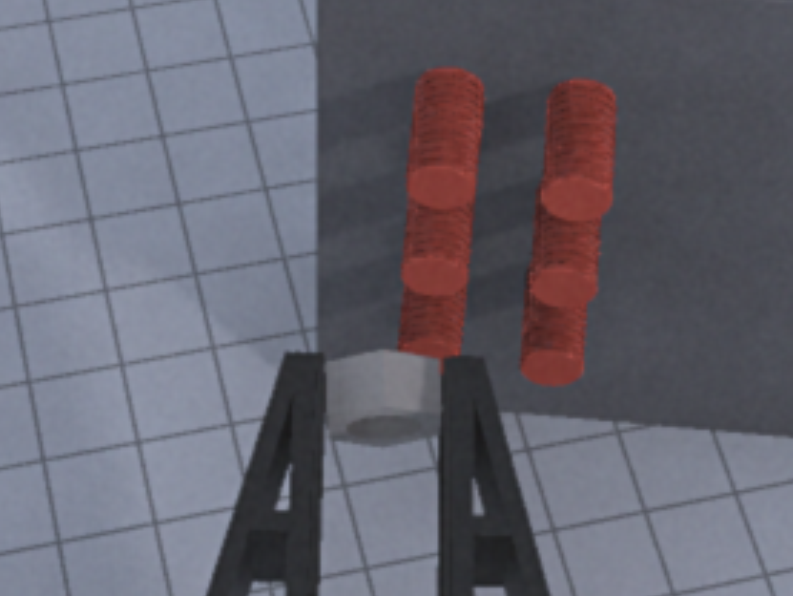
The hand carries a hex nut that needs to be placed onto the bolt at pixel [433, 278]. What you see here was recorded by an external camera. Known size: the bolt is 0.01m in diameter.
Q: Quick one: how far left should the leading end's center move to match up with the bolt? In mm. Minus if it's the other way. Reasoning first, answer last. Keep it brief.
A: Leading end at [381, 370], bolt at [433, 278]
Gap along the axis ≈ 14.2 mm
Pushed straight on, it lands at [390, 289]
Its miss has a component of 41.8 px left
Scale that way ≈ 6.89 px/mm
Offset = 41.8 / 6.89 = 6.1 mm
=> -6.1
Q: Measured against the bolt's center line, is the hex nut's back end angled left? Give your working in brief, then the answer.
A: Leading end at [381, 370]
10 mm back along its center line: [384, 437]
If it were straight, that would be at [375, 430]
The difference has a component of 10.0 px right
At about 7.12 px/mm, that's 10.0 / 7.12 = 1.4 mm
Its back end leans asin(1.4 / 10) = 8° that way, so its leading end points left
=> No
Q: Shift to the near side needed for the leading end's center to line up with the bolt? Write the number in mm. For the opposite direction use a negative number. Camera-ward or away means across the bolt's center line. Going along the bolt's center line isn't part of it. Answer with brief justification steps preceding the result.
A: Leading end at [381, 370], bolt at [433, 278]
Gap along the axis ≈ 14.2 mm
Pushed straight on, it lands at [390, 289]
Its miss has a component of 15.8 px to the far side
Scale that way ≈ 3.96 px/mm
Offset = 15.8 / 3.96 = 4.0 mm
=> +4.0
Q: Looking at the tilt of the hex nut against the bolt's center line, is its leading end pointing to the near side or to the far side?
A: Near side
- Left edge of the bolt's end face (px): [401, 274]
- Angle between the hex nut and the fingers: 9 deg
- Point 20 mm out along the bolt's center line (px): [422, 394]
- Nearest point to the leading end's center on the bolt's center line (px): [425, 360]
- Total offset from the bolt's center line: 7.3 mm
